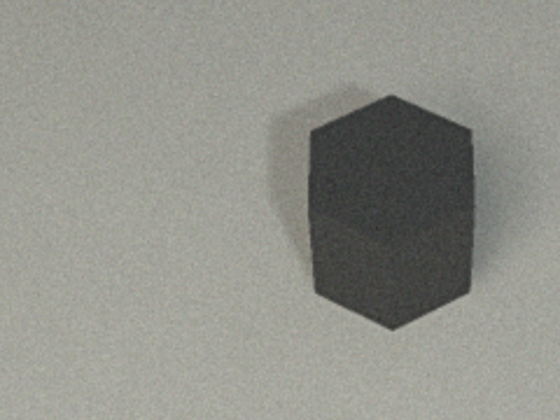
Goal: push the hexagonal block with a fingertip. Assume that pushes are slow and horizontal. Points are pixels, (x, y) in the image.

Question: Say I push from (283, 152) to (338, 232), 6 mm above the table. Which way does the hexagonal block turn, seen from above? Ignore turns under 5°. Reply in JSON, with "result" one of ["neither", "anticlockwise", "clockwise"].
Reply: {"result": "anticlockwise"}
